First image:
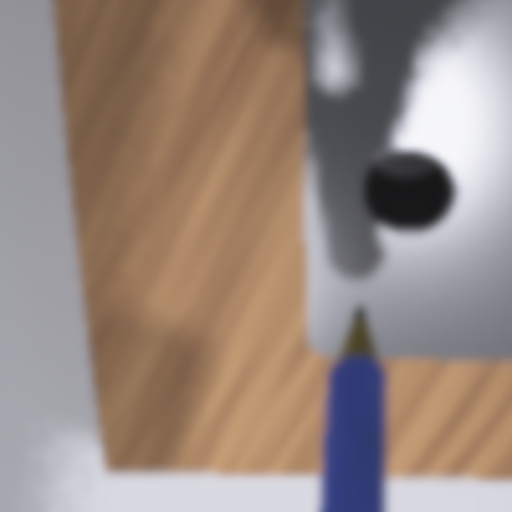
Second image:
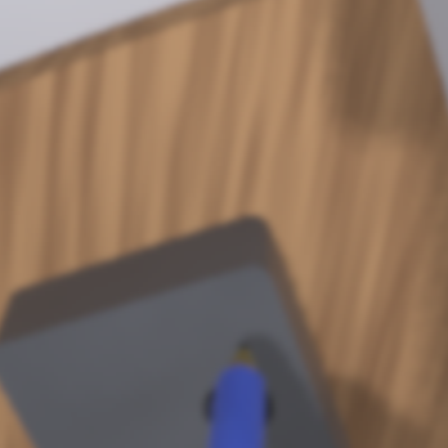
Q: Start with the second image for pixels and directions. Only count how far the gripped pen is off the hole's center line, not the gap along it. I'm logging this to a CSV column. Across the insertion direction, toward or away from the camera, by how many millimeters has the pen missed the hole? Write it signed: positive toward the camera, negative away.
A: 19.0

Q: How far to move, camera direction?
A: 19.0 mm away from the camera.

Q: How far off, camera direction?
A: 19.0 mm too close to the camera.

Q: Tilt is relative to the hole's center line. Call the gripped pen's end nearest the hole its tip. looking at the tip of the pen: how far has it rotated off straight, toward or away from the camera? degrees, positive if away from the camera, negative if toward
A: +7°

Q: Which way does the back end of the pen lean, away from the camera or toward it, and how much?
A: Toward the camera, 7 degrees.

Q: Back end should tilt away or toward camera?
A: away
